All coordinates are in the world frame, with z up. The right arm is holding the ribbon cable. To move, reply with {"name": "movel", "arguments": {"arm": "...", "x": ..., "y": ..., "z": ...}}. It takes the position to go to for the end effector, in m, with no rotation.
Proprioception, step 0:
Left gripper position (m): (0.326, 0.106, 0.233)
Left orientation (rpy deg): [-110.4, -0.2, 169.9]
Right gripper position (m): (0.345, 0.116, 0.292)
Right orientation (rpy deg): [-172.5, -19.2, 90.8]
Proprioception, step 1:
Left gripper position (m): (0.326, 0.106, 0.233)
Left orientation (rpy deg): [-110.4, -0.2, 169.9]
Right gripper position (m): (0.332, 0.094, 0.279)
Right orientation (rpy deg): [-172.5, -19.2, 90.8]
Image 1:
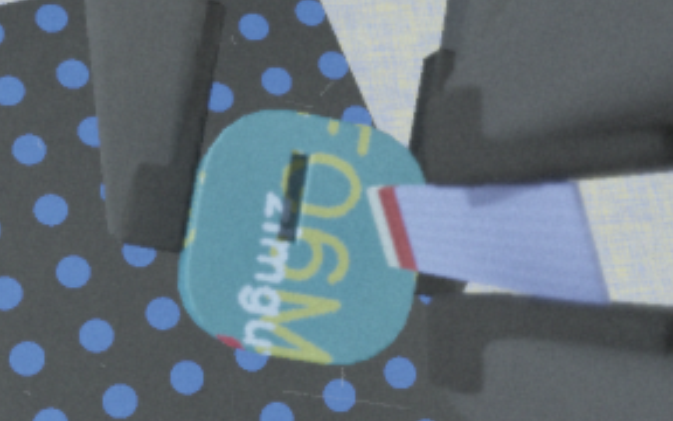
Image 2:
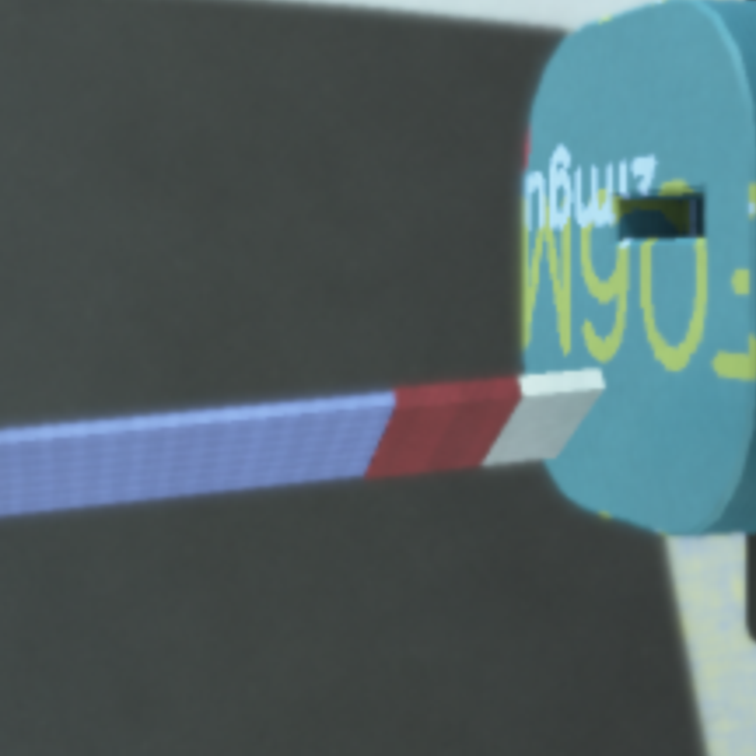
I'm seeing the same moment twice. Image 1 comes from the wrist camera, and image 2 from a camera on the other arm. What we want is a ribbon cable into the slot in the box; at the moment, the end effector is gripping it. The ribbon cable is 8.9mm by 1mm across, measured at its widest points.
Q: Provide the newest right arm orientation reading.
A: [-172.5, -19.2, 90.8]

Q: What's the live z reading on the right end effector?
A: 0.279 m

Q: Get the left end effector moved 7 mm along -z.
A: {"name": "movel", "arguments": {"arm": "left", "x": 0.326, "y": 0.106, "z": 0.226}}
